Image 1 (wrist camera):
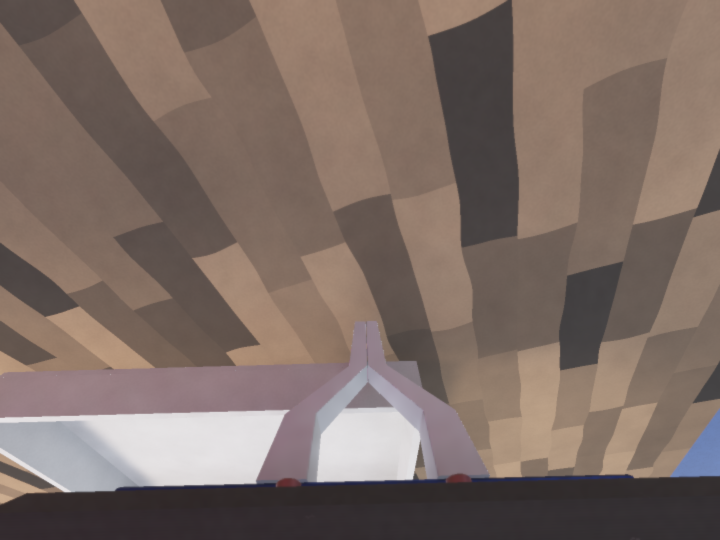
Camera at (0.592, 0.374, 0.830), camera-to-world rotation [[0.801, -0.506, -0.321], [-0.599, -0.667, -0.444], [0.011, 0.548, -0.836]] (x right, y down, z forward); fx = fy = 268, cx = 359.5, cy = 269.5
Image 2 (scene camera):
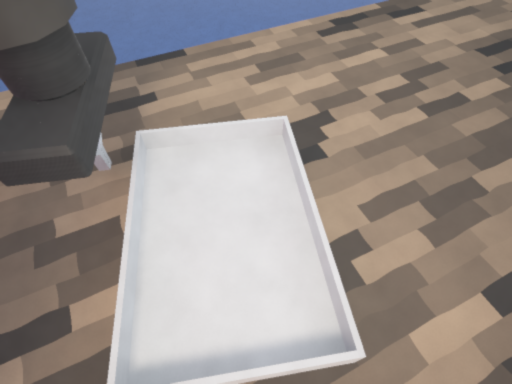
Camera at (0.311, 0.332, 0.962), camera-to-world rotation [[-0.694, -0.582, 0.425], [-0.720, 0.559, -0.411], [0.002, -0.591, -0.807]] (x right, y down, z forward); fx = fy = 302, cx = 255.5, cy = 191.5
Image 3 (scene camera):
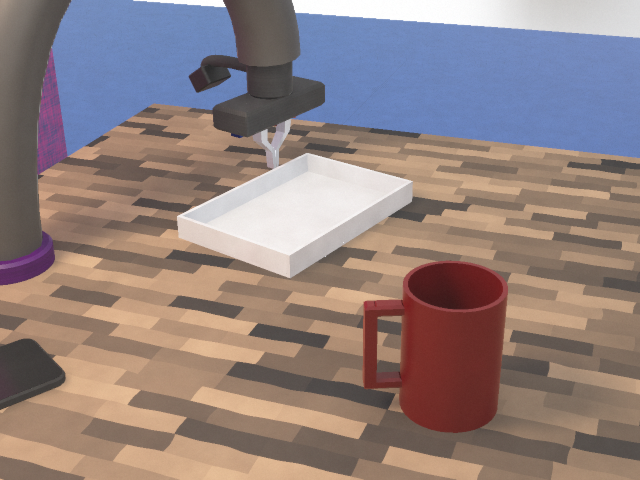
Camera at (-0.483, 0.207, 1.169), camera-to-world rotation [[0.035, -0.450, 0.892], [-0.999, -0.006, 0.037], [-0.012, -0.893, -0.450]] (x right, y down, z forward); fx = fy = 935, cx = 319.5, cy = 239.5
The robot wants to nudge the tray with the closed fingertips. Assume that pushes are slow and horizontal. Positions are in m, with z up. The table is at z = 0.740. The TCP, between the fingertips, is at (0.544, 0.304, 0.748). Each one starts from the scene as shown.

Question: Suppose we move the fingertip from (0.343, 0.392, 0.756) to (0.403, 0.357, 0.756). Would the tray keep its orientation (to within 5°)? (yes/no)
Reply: no

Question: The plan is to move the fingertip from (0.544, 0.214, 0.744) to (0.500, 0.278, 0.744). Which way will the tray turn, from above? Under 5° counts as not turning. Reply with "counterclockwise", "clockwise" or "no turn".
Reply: counterclockwise

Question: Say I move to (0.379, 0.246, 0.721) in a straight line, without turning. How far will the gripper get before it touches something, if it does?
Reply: About 0.033 m

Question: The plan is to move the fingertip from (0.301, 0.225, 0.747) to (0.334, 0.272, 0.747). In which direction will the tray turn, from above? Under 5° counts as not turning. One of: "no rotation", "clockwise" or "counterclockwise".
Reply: clockwise

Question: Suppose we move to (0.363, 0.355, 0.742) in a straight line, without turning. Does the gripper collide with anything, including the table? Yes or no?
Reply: Yes

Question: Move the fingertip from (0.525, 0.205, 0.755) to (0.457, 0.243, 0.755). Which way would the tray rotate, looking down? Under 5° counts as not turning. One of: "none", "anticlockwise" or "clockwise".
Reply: none

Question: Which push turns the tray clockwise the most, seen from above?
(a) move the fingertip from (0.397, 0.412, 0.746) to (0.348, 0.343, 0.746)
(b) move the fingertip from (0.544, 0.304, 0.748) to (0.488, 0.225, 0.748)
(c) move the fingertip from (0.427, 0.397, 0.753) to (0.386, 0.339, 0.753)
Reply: (b)

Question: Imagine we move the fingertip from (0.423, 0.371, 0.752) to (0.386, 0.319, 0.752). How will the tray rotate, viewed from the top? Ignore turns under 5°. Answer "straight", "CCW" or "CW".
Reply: CCW

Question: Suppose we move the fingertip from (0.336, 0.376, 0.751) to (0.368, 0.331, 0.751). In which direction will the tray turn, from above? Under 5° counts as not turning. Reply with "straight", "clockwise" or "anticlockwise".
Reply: straight

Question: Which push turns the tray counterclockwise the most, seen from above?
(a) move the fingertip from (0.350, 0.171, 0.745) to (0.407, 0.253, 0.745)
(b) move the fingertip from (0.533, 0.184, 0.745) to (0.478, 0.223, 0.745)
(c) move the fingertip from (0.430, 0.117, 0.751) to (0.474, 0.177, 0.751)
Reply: (c)

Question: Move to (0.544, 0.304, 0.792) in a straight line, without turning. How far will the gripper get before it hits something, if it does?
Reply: All the way
